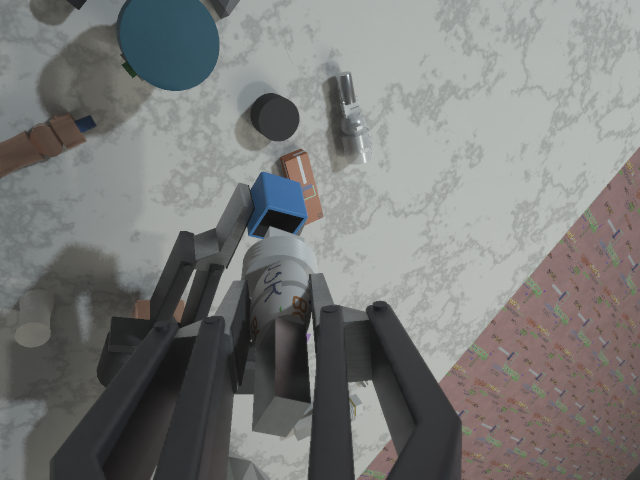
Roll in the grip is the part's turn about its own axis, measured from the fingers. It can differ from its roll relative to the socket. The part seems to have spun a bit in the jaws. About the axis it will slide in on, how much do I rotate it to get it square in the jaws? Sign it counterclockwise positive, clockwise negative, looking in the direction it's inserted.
28°

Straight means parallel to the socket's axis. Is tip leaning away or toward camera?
away

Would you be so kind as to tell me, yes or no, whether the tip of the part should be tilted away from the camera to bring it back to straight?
No

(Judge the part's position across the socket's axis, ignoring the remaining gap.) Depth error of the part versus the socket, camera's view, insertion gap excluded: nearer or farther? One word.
nearer

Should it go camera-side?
No.

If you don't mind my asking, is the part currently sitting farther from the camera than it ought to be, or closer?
closer

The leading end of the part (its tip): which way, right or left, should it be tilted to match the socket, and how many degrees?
Left, 5°

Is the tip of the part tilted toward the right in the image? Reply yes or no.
yes
